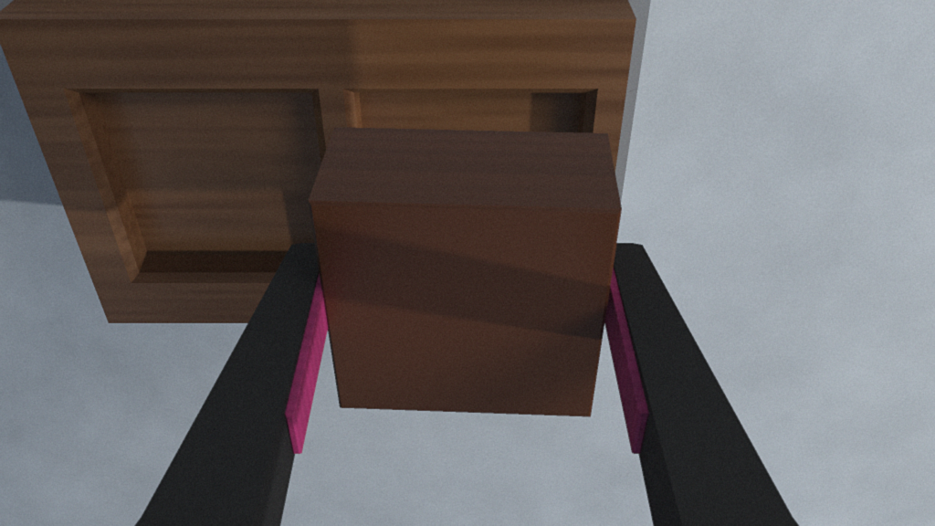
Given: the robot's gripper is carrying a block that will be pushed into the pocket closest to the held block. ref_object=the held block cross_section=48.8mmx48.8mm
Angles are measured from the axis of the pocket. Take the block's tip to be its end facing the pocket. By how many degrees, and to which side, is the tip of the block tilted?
3° to the right

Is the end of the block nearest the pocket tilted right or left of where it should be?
right

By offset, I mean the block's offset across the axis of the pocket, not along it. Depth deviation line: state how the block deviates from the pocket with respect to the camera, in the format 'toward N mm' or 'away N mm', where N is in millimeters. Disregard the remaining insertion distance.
toward 10.1 mm
